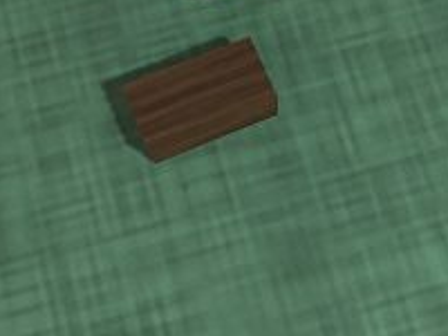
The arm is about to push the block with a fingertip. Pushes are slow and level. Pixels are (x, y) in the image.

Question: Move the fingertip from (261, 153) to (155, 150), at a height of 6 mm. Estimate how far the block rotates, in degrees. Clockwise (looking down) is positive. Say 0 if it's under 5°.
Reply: 18
